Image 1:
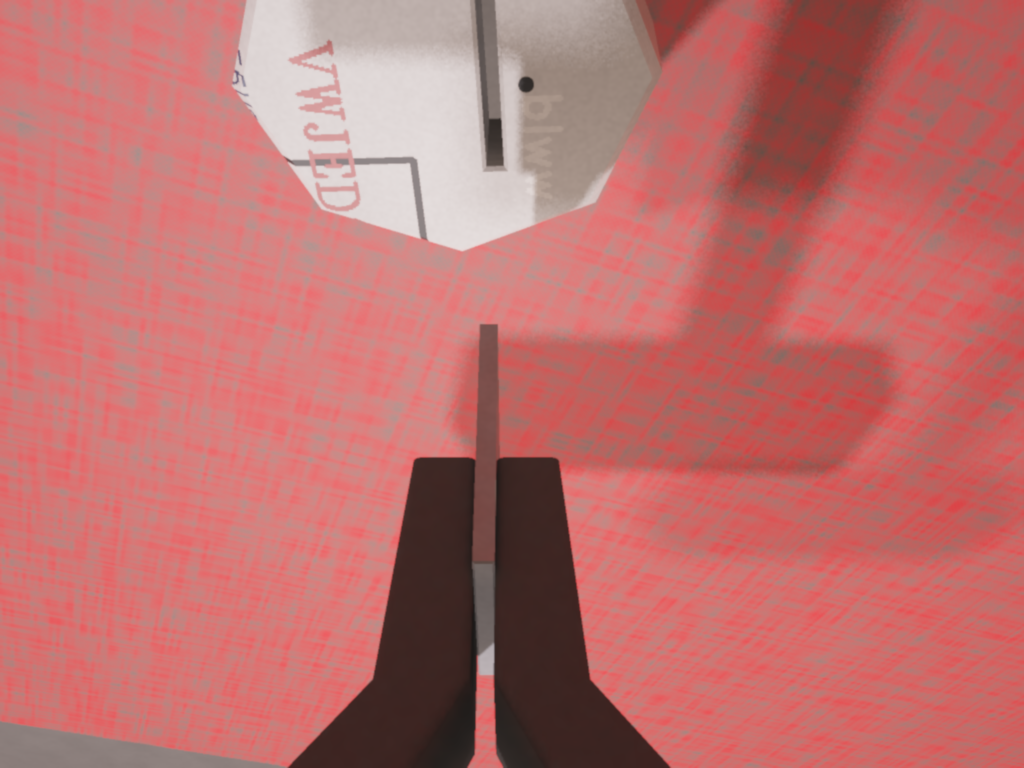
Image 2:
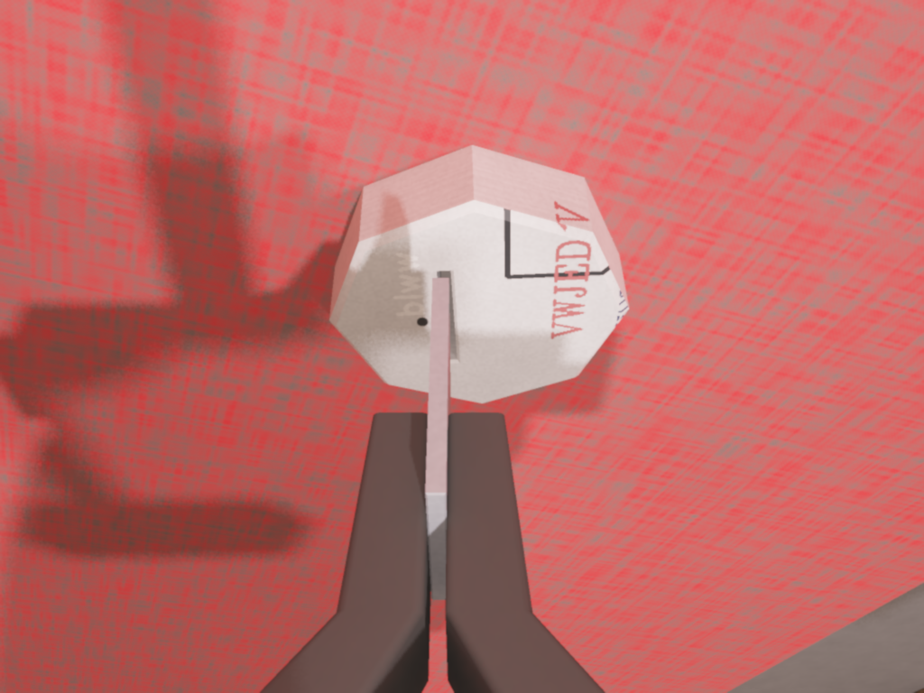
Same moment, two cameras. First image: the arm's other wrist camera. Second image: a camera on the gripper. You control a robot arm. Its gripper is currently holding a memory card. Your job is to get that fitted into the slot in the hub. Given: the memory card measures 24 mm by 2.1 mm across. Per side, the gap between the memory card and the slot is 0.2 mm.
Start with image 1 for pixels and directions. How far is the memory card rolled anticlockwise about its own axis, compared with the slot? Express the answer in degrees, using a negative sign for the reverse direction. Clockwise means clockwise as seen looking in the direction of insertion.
-2
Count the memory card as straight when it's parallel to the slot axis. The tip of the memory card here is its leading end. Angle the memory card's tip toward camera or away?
away
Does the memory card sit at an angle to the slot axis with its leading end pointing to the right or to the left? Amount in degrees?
1° left
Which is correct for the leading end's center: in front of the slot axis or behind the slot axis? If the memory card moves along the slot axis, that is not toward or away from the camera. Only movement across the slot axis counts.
Behind
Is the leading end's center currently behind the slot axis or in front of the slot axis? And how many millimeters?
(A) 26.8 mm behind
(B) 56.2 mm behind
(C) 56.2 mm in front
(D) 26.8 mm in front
A
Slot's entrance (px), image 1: (489, 84)
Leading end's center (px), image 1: (490, 391)
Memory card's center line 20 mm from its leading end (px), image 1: (487, 526)
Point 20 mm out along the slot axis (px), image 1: (484, 175)
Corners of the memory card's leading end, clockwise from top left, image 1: (479, 323), (497, 323), (499, 450), (484, 450)
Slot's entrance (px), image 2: (447, 320)
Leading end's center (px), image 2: (442, 340)
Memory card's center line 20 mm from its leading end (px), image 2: (439, 463)
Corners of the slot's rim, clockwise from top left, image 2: (436, 273), (450, 272), (457, 361), (444, 362)
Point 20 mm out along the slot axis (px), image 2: (448, 411)
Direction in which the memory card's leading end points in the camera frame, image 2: [0.00, -0.75, 0.67]
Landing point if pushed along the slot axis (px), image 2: (442, 206)
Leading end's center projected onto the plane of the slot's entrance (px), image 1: (496, 255)
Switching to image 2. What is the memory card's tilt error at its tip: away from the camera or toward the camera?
The tip is off by 2° away from the camera.
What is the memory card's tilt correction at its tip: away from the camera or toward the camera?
The tip needs 2° toward the camera.
